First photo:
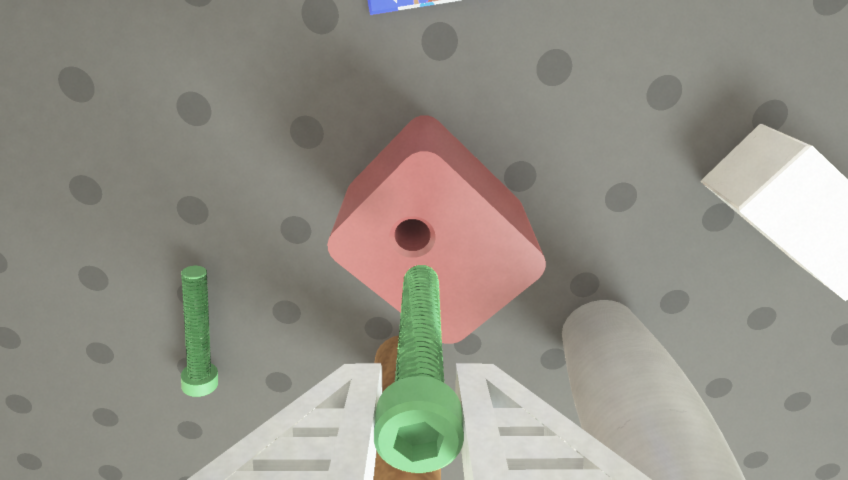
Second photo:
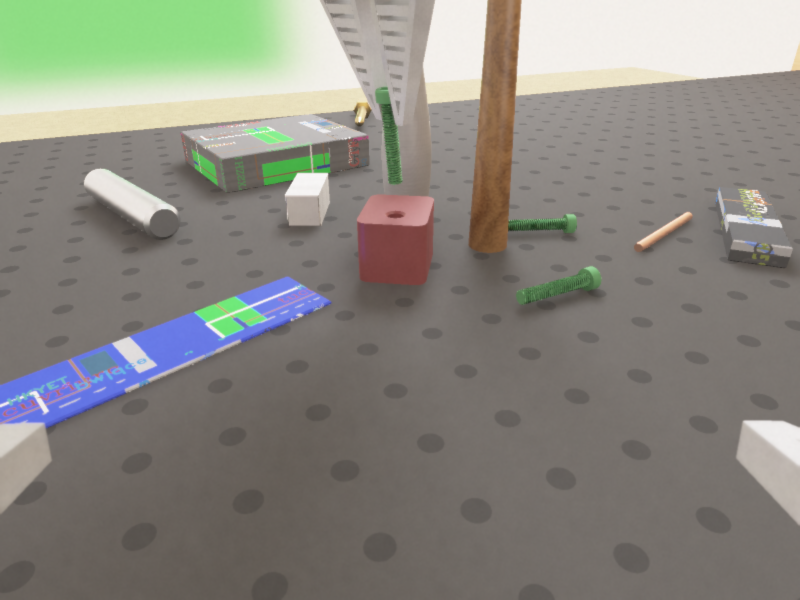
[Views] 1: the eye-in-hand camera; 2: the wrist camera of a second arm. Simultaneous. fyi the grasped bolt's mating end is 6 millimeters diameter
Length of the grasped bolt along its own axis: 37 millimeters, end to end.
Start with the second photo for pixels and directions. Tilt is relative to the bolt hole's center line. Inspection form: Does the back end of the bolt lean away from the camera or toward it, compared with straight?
The back end leans 2.8° toward the camera.

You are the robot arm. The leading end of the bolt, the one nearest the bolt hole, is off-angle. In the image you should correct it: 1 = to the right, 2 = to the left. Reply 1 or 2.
2

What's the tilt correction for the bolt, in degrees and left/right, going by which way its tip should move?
4.3° left

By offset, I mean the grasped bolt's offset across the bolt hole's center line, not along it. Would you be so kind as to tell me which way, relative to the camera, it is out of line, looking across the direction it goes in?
Away from the camera

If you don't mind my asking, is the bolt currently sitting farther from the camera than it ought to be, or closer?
farther
